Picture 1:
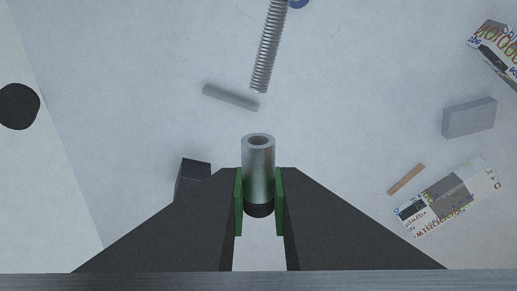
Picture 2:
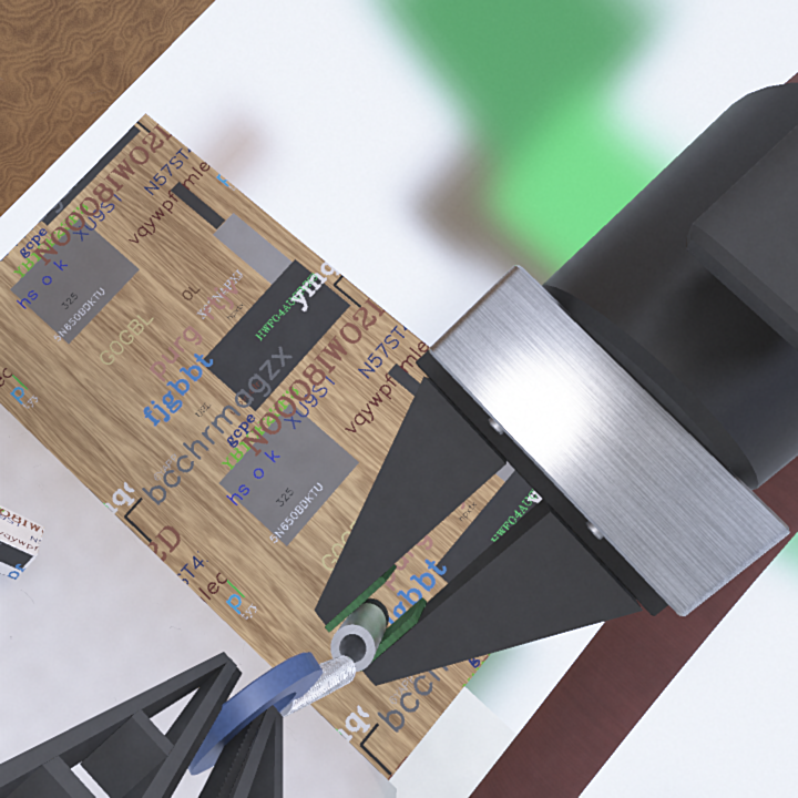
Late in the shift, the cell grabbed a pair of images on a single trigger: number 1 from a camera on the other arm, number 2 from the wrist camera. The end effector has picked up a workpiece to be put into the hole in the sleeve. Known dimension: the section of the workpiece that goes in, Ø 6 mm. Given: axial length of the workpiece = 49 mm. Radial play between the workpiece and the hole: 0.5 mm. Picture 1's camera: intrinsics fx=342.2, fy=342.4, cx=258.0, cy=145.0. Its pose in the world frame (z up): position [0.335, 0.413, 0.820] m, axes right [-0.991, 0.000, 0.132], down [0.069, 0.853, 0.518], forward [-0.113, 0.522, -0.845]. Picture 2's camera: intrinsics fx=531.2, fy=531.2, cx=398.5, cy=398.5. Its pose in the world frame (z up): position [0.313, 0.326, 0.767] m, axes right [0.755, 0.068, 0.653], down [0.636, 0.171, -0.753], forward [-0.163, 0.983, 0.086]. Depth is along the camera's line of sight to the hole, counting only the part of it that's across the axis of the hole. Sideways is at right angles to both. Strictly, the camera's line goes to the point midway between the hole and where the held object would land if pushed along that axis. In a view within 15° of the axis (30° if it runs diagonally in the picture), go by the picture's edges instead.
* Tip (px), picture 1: (257, 90)
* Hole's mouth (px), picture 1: (258, 140)
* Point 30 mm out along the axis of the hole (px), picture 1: (257, 48)
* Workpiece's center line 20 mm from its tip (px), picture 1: (274, 22)
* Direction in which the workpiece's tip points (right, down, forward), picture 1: [-0.24, 0.86, 0.44]
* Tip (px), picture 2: (343, 669)
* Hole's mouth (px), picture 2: (352, 648)
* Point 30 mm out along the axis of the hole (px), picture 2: (323, 698)
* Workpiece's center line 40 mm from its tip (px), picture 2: (247, 713)
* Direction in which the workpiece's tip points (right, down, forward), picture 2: [0.28, 0.29, 0.91]
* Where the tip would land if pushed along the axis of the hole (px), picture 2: (358, 643)
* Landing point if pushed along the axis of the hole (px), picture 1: (258, 143)
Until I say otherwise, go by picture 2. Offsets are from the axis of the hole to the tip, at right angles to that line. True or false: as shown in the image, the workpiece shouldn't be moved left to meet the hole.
False
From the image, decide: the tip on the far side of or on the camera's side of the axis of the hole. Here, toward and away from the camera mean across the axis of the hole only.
Camera's side
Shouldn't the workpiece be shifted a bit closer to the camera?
No
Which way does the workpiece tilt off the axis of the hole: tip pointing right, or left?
Right
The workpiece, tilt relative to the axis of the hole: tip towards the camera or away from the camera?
Away
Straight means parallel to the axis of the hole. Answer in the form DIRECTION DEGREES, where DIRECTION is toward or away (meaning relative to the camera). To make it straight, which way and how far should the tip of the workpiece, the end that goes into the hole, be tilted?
toward 4
